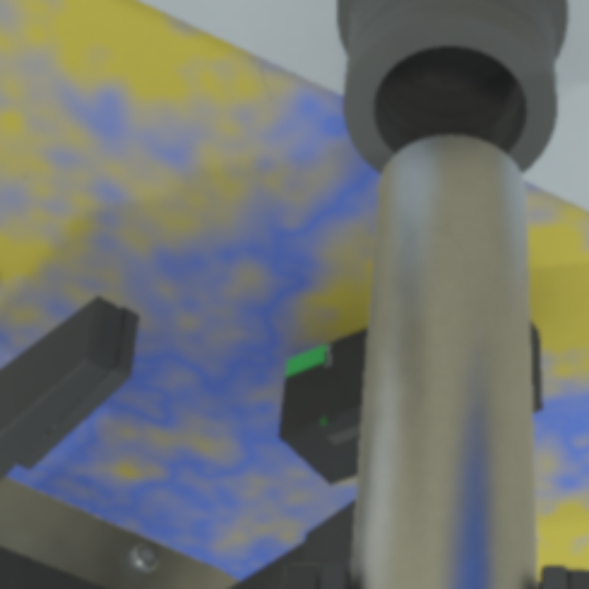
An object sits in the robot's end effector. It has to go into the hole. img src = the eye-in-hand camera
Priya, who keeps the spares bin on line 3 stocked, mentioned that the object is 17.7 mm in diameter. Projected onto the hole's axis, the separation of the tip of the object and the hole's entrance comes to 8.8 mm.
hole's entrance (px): [450, 113]
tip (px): [451, 196]
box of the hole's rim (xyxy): [373, 46, 526, 173]
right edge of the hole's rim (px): [526, 114]
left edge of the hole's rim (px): [373, 111]
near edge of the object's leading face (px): [453, 135]
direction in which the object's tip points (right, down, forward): [0.01, -0.81, 0.58]
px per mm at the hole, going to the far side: 7.0
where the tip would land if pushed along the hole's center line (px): [452, 148]
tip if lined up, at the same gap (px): [449, 161]
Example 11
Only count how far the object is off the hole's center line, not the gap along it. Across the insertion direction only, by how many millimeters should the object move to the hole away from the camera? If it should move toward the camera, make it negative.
-5.2 mm
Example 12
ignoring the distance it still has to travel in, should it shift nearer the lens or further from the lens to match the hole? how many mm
nearer the lens, 5.2 mm
